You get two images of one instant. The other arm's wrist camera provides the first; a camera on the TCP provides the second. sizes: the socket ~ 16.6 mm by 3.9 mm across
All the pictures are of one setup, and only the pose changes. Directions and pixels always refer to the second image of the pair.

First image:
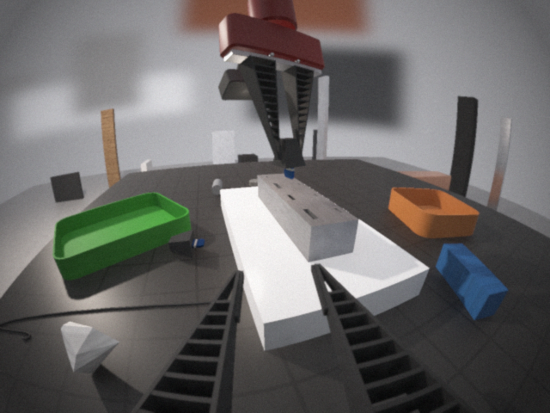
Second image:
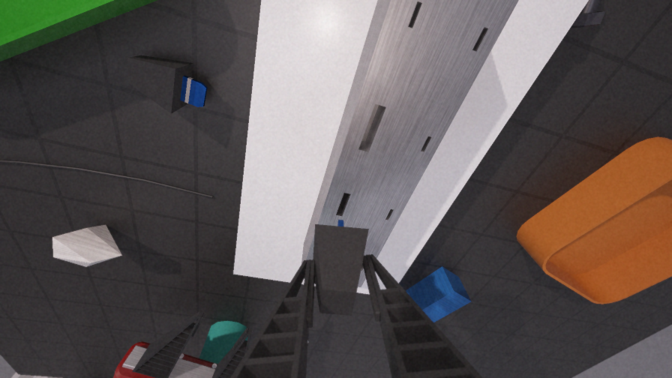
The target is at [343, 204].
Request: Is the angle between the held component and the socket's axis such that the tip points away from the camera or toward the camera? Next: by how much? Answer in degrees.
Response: 1° away
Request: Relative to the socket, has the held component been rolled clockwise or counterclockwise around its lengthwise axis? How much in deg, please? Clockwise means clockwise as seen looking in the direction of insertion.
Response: 11° counterclockwise
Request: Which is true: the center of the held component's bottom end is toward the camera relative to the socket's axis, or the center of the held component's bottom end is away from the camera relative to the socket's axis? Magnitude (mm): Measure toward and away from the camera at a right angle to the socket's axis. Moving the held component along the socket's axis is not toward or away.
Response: 0.9 mm toward
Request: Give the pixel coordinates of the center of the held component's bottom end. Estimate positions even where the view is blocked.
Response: [339, 229]
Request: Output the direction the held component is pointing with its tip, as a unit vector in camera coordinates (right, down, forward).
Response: [0.03, -0.54, 0.84]

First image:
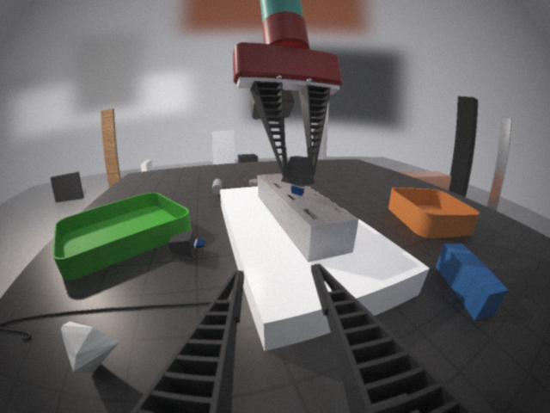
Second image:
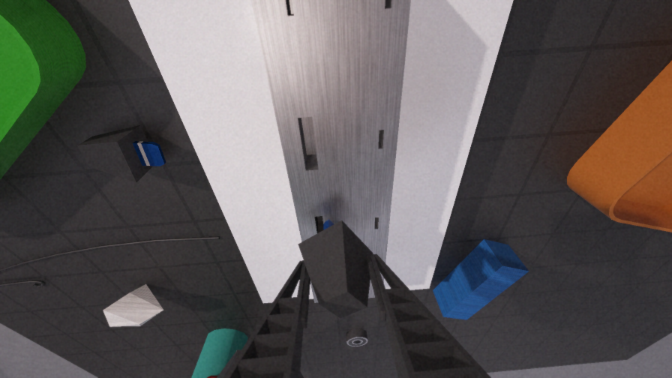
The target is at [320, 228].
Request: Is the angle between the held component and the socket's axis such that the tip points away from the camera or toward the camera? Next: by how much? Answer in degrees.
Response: 0°
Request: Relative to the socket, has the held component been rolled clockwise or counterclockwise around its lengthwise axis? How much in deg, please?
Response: 30° counterclockwise
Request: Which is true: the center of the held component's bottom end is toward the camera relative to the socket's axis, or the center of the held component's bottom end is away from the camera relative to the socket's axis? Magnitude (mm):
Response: 2.1 mm toward
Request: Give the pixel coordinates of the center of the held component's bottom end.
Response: [334, 227]
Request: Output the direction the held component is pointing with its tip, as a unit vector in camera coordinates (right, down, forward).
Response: [-0.09, -0.60, 0.79]

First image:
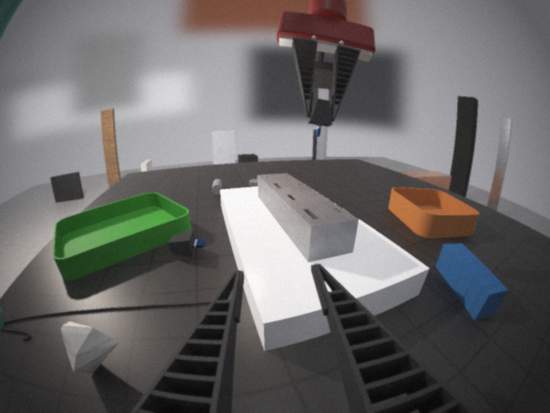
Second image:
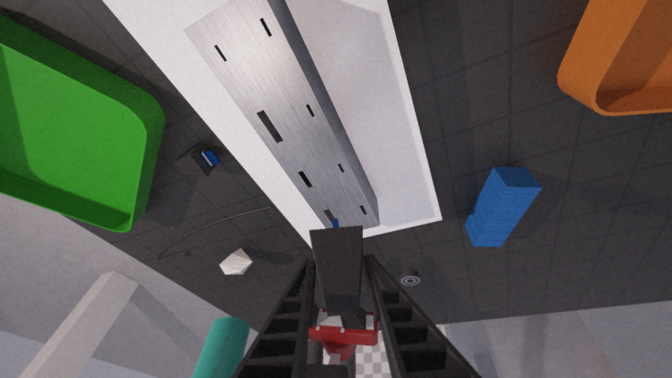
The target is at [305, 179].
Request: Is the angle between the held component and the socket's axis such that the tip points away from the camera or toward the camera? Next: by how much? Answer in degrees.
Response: 6° away
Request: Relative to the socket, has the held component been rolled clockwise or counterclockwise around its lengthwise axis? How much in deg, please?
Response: 21° clockwise
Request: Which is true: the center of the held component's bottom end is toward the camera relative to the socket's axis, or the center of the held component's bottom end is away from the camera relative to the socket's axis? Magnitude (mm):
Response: 26.3 mm toward
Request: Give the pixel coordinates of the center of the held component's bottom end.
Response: [335, 227]
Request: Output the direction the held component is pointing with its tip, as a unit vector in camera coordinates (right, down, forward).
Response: [-0.06, -0.60, 0.80]

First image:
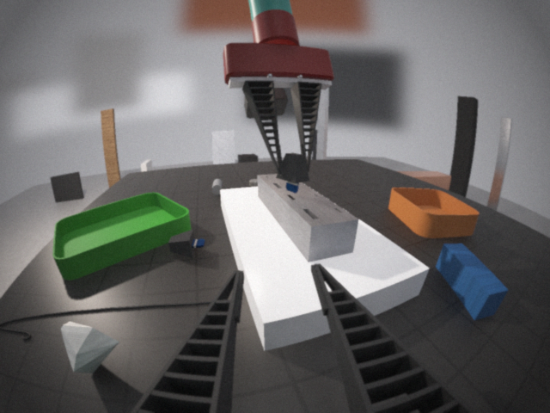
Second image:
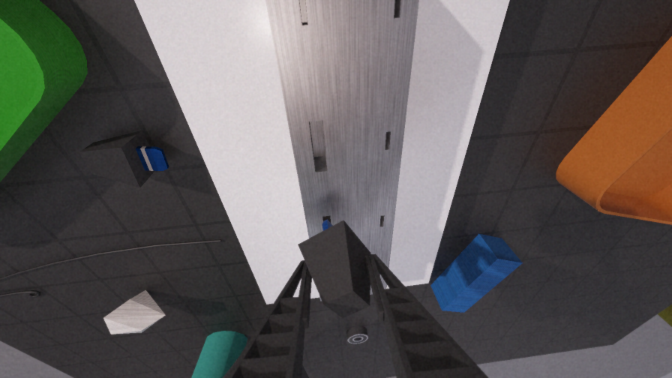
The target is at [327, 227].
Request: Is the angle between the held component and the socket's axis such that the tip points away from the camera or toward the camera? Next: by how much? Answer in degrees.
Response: 0°
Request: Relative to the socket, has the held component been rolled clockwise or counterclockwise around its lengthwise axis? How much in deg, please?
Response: 27° counterclockwise
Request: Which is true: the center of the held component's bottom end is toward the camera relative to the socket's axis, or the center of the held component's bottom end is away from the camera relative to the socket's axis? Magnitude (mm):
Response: 4.5 mm toward
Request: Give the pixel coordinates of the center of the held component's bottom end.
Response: [331, 227]
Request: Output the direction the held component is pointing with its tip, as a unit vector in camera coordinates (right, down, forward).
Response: [-0.16, -0.59, 0.79]
